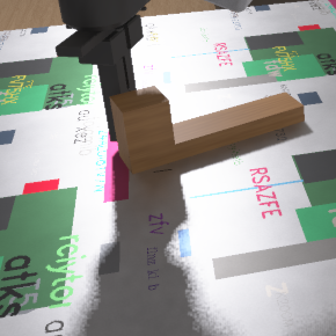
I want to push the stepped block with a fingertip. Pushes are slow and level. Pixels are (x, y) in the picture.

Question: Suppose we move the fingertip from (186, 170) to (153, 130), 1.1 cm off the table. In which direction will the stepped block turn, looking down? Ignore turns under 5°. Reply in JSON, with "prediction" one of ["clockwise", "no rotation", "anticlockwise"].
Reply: {"prediction": "clockwise"}

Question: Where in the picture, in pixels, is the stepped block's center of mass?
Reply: (188, 126)
